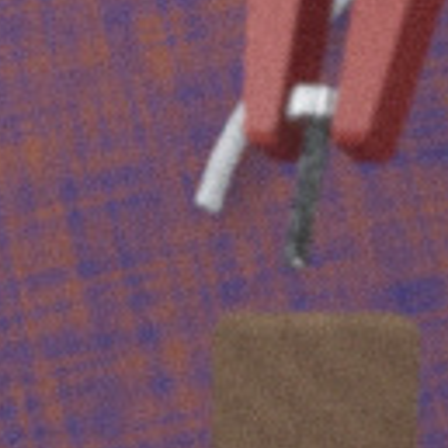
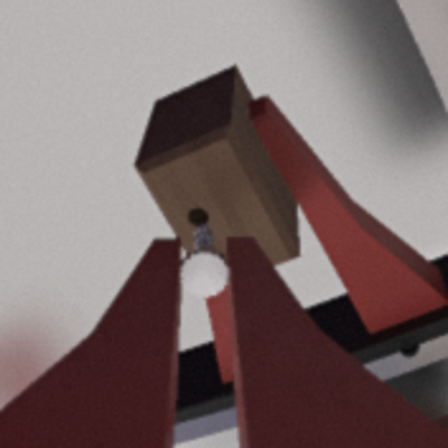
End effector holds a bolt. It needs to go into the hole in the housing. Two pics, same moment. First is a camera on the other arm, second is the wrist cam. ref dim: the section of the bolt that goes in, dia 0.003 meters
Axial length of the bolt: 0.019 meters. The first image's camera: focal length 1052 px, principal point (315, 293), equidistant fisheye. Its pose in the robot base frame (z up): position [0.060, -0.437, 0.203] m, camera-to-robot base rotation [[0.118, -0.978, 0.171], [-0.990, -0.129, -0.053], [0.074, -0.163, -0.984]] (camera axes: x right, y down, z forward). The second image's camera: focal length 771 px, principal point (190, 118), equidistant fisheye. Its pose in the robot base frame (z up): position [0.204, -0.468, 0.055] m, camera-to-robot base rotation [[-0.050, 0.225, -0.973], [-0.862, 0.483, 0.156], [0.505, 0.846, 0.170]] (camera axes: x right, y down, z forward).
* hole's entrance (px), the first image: (283, 312)
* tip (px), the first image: (294, 267)
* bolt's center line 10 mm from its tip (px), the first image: (310, 177)
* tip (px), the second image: (203, 232)
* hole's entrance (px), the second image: (198, 217)
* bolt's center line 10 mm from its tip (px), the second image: (204, 253)
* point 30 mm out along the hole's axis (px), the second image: (181, 325)
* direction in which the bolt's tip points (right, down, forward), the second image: [0.01, -0.19, 0.98]
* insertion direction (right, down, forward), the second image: [0.09, -0.40, 0.91]
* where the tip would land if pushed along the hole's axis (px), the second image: (205, 218)
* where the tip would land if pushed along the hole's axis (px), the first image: (294, 312)
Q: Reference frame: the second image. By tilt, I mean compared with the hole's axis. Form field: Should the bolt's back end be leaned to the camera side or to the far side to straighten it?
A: The back end should be leaned 14° to the far side.
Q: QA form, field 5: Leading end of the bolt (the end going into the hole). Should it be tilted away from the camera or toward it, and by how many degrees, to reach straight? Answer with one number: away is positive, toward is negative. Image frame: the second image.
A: -14°
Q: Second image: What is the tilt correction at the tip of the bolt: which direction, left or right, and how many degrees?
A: Right, 3°
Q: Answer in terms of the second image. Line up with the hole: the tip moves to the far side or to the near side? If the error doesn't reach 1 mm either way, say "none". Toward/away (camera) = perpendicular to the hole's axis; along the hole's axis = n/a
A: none
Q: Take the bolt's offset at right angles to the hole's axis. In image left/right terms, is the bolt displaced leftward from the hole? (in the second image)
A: No
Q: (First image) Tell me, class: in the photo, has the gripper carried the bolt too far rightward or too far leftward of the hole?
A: It has carried it too far rightward.
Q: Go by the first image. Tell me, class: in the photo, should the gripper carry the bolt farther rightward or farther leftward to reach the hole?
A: It should carry it farther leftward.
